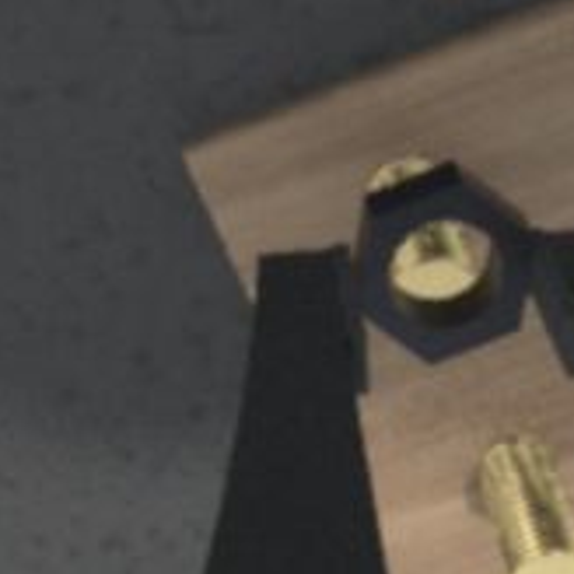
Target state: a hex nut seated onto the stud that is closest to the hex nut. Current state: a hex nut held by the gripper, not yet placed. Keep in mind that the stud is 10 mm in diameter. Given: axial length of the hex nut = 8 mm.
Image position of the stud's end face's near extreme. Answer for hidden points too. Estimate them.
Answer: [424, 260]
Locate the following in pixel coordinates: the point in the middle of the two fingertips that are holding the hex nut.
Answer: [437, 263]
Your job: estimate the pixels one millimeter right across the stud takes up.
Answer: 9.6
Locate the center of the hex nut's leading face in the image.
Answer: [436, 247]
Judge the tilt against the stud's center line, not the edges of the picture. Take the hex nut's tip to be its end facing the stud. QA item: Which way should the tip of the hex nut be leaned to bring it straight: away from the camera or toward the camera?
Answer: The tip should be leaned 9.6° toward the camera.
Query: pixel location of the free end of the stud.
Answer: [434, 298]
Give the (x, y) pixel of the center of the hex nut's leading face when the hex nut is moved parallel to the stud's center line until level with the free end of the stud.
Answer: [428, 219]
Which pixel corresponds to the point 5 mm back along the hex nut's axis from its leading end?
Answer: [442, 263]
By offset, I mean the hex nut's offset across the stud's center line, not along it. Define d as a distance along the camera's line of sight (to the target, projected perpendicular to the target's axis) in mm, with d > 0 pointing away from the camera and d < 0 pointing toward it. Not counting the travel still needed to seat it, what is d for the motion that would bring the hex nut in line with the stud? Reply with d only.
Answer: 9.3
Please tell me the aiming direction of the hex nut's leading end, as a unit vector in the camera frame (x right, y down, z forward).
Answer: [0.01, -0.16, 0.99]
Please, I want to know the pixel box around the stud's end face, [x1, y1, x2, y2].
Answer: [388, 258, 479, 338]
